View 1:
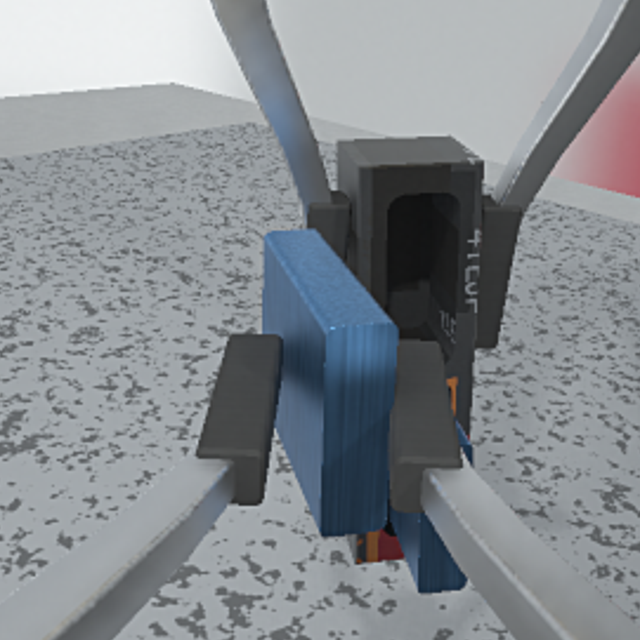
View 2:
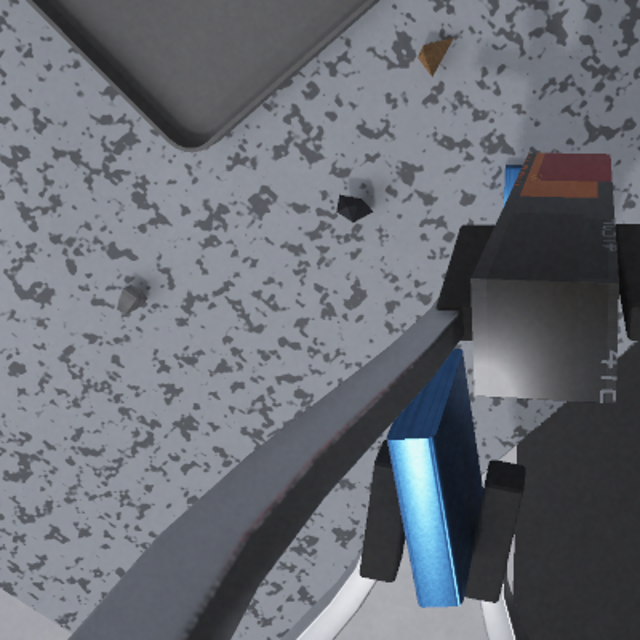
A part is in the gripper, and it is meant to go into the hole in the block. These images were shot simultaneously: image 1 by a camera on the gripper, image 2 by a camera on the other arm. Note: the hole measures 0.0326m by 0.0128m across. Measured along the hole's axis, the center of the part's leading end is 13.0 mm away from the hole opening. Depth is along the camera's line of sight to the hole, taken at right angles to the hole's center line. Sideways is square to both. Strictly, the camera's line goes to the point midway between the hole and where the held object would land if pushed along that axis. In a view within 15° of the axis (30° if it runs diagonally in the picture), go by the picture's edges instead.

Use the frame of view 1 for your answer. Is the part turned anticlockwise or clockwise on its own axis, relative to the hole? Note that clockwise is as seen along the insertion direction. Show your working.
Across its leading end, its midline runs from (262, 319) to (317, 315)
Matched to the hole, that would run from (262, 320) to (317, 314)
So it's rolled about 2° clockwise
Answer: Clockwise
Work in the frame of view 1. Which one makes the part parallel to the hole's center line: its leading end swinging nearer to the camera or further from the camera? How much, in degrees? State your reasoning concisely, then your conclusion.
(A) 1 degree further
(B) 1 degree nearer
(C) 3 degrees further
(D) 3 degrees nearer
Leading end at (290, 317)
30 mm back along its center line: (343, 409)
If it were straight, that would be at (320, 411)
The difference has a component of 9.6 px further from the camera
At about 6.95 px/mm, that's 9.6 / 6.95 = 1.4 mm
Its tail end leans asin(1.4 / 30) = 3° that way, so its leading end points nearer to the camera
Answer: C
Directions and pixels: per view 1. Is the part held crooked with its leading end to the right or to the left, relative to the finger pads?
Left
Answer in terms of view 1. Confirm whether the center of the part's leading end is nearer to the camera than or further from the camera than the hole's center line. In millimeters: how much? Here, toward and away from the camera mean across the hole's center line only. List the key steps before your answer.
View 1: leading end at (290, 317), hole at (421, 283)
View 2: leading end at (428, 389), hole at (557, 330)
Let g be the gap along the axis, d the offset away from view 1's camera, and s the offset to the right in view 1
s ≈ -21.7 mm
In view 1 it looks -7.6 mm out along the axis: 0.44 g + 0.89 d + 0.13 s = -7.6
In view 2 it looks 11.1 mm out along the axis: 0.87 g - 0.43 d + 0.24 s = 11.1
Solving: g = 12.9 mm, d = -11.8 mm
Answer: 11.8 mm nearer
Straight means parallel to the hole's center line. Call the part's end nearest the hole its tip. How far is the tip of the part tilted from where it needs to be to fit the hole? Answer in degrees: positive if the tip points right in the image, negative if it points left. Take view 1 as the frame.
-5°
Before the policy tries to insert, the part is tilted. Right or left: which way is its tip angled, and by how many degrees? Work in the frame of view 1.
Left, 5 degrees
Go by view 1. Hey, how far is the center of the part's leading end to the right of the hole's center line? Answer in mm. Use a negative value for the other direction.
-21.7
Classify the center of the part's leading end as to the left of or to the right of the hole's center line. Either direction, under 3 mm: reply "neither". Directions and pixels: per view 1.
Left
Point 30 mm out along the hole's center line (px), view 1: (476, 359)
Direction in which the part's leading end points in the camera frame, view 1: [-0.28, -0.30, 0.91]
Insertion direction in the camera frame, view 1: [-0.18, -0.31, 0.93]
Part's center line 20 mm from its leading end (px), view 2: (443, 477)
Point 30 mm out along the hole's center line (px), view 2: (556, 467)
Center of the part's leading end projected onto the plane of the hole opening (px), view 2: (425, 328)
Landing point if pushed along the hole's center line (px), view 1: (280, 286)
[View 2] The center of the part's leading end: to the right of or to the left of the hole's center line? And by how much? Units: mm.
24.4 mm left
